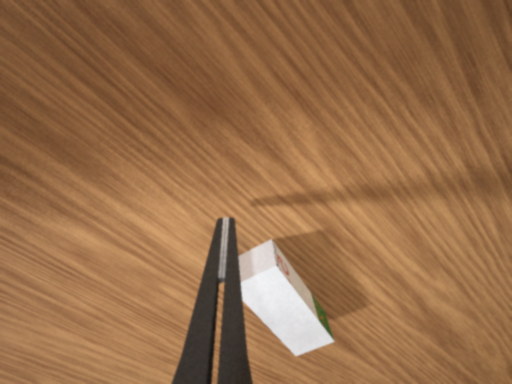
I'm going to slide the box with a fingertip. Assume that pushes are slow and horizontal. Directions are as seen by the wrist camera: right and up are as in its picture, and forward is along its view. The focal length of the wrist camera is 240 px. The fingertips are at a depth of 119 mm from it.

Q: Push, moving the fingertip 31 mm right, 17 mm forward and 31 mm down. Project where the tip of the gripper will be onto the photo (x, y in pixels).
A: (283, 271)

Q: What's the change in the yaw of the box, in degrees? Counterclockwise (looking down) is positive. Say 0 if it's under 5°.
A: -13

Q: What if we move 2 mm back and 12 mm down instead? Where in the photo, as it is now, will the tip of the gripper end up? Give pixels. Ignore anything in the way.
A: (225, 245)

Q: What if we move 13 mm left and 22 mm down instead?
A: (200, 263)

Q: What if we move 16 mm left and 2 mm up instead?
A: (195, 217)

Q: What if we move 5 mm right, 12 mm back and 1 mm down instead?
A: (235, 225)

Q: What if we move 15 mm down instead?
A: (226, 249)

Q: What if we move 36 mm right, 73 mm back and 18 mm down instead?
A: (364, 357)
